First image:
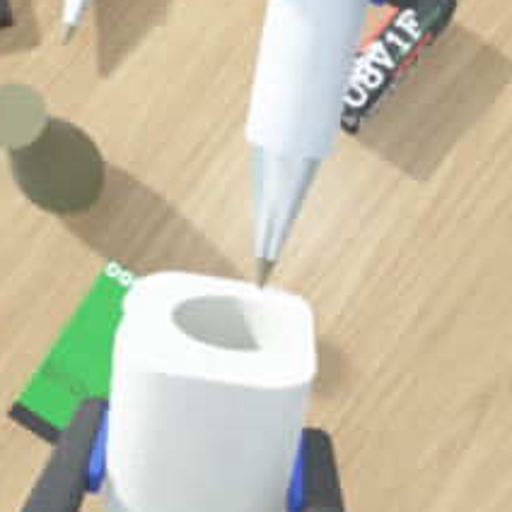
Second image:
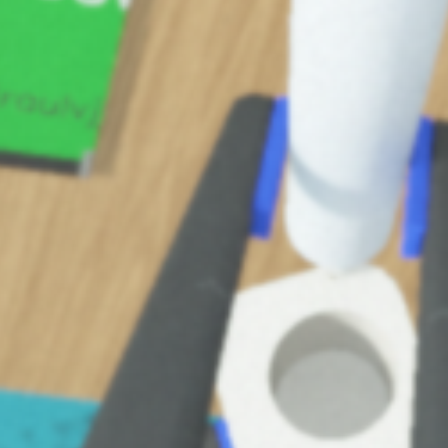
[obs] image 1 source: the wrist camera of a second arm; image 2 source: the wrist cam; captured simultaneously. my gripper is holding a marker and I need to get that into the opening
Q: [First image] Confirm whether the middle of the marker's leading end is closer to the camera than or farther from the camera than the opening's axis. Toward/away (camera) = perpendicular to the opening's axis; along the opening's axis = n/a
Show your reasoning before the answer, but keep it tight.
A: The first image: leading end at [259, 288], opening at [232, 321]
The second image: leading end at [331, 275], opening at [334, 373]
Let g be the gap along the axis, d the offset away from the first image's camera, and s the offset to the right in the first image
s ≈ 3.7 mm
In the first image it looks 6.7 mm out along the axis: 0.9 g + 0.44 d - 0.01 s = 6.7
In the second image it looks 14.9 mm out along the axis: 0.22 g + 0.92 d + 0.32 s = 14.9
Solving: g = 0.2 mm, d = 14.9 mm
Answer: Farther

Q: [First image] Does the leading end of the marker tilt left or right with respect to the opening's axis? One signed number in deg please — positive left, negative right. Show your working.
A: Leading end at [259, 288]
30 mm back along its center line: [294, 119]
If it were straight, that would be at [289, 118]
The difference has a component of 5.7 px right
At about 6.28 px/mm, that's 5.7 / 6.28 = 0.9 mm
Its rear end leans asin(0.9 / 30) = 2° that way, so its leading end points left
Answer: +2

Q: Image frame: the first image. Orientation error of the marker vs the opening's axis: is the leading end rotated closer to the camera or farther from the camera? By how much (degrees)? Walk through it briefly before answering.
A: If it were straight, the marker would be seen about 66° from end-on
It's seen about 66° from end-on
Its rear end leans 66 - 66 = 0°
Answer: 0°

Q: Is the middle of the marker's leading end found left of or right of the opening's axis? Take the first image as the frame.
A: Right
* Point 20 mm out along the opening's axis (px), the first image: [250, 203]
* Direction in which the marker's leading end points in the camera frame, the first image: [-0.20, 0.84, 0.50]
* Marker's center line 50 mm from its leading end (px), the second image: [349, 148]
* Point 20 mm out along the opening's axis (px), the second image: [336, 340]
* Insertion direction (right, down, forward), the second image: [-0.12, 0.45, 0.89]
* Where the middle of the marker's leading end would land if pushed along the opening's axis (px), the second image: [331, 275]
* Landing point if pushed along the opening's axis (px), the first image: [259, 288]

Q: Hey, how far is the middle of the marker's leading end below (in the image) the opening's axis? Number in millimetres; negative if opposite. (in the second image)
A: -15.3

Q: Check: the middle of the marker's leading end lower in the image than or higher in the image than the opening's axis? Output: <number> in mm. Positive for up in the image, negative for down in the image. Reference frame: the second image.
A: +15.3
